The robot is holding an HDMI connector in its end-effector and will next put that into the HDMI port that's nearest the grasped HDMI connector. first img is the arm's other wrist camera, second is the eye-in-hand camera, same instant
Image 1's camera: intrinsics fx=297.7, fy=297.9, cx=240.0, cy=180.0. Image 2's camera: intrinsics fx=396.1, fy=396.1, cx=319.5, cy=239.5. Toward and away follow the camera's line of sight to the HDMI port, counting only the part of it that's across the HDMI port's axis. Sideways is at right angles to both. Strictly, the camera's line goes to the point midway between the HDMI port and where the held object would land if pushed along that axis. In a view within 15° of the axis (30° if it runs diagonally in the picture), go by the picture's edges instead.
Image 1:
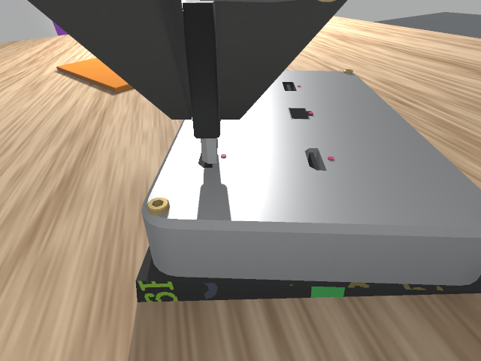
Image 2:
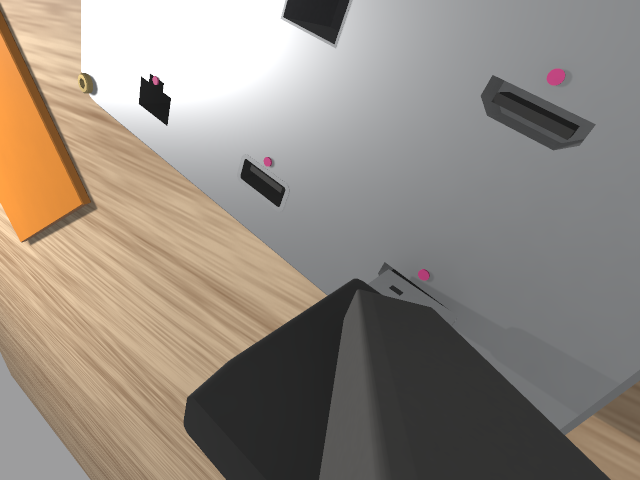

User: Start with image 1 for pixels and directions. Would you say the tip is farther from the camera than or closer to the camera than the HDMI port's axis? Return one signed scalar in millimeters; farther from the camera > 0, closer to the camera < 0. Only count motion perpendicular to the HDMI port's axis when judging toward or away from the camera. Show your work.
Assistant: Image 1: tip at (210, 153), HDMI port at (207, 156)
Image 2: tip at (417, 300), HDMI port at (410, 295)
Let g be the gap along the axis, d the offset away from image 1's camera, and s the offset to the right in image 1
s ≈ 1.0 mm
In image 1 it looks 0.7 mm out along the axis: 0.87 g + 0.49 d = 0.7
In image 2 it looks 1.5 mm across the axis (down is positive): -0.95 d - 0.31 s = 1.5
Solving: g = 1.9 mm, d = -1.9 mm
So: -1.9

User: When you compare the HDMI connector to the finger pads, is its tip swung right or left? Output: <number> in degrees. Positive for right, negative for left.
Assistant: 2

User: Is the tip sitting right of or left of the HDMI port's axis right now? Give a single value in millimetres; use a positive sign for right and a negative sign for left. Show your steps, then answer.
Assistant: Tip at (210, 153), HDMI port at (207, 156)
Gap along the axis ≈ 1.9 mm
Pushed straight in, it lands at (210, 158)
Its miss has a component of 3.0 px right
Scale that way ≈ 3.11 px/mm
Offset = 3.0 / 3.11 = 1.0 mm
So: 1.0

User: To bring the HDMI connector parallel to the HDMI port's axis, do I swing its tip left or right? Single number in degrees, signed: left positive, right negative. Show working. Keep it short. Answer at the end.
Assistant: Tip at (210, 153)
30 mm back along its center line: (203, 51)
If it were straight, that would be at (205, 52)
The difference has a component of 1.8 px left
At about 3.84 px/mm, that's 1.8 / 3.84 = 0.5 mm
Its back end leans asin(0.5 / 30) = 1° that way, so its tip points right
So: 1

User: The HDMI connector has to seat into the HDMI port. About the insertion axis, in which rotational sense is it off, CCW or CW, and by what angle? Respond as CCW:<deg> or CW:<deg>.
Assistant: CCW:4

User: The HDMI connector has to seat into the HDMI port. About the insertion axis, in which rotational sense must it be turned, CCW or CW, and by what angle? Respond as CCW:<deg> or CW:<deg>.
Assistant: CW:4

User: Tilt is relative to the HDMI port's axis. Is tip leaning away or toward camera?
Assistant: toward

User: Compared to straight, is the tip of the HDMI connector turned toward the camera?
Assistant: Yes
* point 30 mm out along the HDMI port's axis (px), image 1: (201, 58)
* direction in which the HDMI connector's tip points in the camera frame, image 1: [0.01, 0.84, 0.53]
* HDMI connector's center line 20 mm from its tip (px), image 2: (355, 358)
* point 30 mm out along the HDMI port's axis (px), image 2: (312, 391)
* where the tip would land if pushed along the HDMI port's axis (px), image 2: (421, 296)
